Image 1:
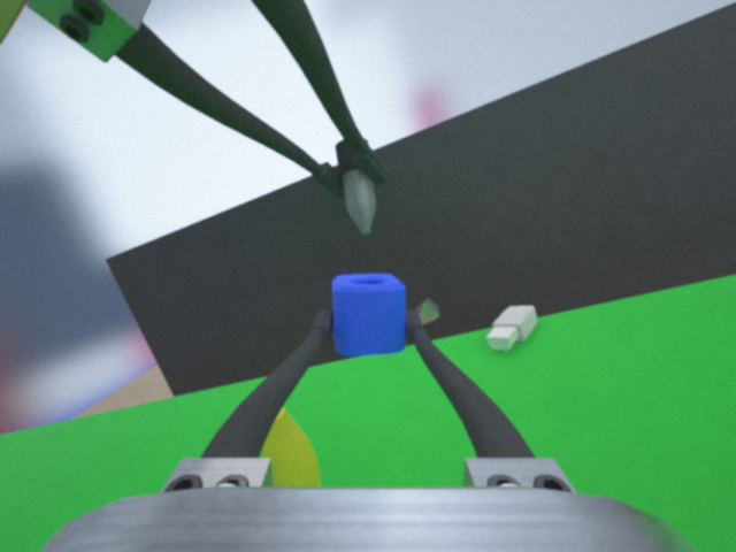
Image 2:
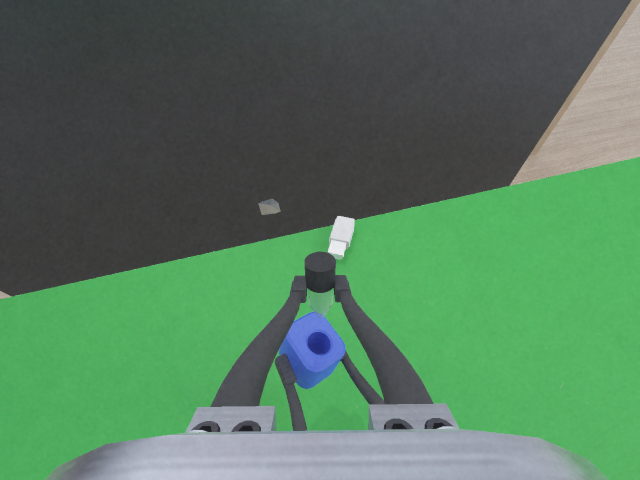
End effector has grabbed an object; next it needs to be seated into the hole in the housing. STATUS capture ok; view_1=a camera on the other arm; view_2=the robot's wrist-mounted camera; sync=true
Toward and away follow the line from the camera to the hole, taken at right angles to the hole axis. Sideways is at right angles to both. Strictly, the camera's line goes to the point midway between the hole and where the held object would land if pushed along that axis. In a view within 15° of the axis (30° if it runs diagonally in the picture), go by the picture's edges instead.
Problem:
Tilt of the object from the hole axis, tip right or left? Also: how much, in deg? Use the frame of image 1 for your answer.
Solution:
8 degrees right
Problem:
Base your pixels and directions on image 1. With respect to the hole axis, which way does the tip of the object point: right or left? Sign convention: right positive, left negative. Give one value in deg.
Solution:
8
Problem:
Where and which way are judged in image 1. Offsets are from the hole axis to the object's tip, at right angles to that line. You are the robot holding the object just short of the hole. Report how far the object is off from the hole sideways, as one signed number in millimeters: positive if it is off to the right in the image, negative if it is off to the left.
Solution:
-0.9 mm
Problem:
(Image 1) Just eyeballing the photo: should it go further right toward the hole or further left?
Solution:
It should go further right.
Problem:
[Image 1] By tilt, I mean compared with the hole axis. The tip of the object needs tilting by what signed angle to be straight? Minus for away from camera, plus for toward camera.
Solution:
-14°
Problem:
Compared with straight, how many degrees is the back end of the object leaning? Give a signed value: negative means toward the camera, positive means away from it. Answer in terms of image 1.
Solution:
+14°
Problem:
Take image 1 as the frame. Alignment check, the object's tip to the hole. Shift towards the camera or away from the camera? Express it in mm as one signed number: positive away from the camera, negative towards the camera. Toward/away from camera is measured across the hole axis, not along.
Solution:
-6.0
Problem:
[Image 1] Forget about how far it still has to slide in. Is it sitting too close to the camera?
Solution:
No
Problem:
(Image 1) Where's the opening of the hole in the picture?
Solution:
(368, 280)
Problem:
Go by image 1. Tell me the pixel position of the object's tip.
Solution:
(365, 233)
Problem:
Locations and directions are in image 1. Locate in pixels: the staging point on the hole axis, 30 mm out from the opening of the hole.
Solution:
(367, 205)
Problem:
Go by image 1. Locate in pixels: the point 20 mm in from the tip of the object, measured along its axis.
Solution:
(358, 187)
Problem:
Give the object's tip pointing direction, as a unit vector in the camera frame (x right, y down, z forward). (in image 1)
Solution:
[0.16, 0.98, -0.08]
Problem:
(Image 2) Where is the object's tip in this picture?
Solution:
(320, 316)
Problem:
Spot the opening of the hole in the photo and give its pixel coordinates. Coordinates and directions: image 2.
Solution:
(319, 342)
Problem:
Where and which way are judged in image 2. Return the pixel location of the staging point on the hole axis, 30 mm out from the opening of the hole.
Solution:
(333, 313)
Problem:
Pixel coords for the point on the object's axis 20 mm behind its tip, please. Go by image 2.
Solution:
(320, 289)
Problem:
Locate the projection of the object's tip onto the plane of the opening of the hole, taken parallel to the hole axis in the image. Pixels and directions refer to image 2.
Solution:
(313, 333)
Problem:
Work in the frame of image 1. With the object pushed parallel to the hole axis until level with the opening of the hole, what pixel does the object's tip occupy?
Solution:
(366, 278)
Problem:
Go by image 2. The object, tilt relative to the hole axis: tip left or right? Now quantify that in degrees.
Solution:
16 degrees right
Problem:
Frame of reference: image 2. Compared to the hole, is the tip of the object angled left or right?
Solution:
Right.
